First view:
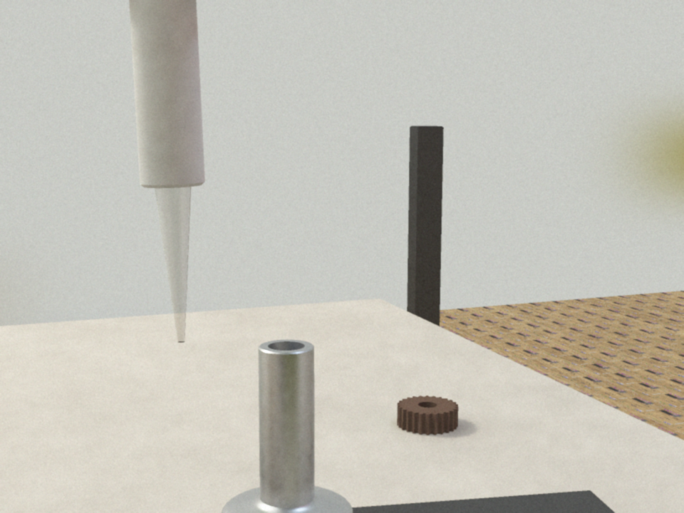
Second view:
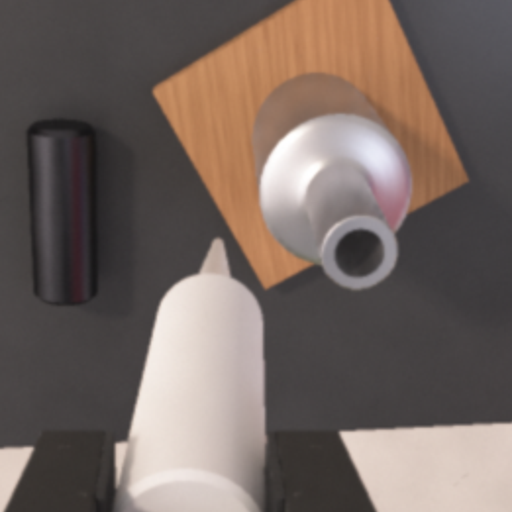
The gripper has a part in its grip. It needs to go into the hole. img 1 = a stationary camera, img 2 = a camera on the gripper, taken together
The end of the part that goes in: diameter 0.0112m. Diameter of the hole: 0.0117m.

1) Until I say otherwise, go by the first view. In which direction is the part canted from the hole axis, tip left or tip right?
Right
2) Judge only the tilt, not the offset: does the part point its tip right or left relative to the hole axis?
Right
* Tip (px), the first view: (181, 342)
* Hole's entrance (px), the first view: (286, 345)
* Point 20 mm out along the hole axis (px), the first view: (286, 283)
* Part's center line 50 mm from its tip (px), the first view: (172, 182)
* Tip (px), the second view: (218, 243)
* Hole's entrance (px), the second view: (359, 253)
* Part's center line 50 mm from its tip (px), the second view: (209, 324)
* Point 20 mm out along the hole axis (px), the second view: (370, 282)
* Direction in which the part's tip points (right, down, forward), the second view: [0.06, -0.48, 0.87]
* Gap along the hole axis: 1.4 mm
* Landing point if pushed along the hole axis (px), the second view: (218, 241)
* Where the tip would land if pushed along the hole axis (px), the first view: (181, 346)
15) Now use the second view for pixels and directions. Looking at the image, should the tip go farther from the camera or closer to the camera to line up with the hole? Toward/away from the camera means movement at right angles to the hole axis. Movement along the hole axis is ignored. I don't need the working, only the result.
Farther
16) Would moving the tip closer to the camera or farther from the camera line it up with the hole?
Farther
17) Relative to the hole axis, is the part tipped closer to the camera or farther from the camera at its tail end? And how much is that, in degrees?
0°
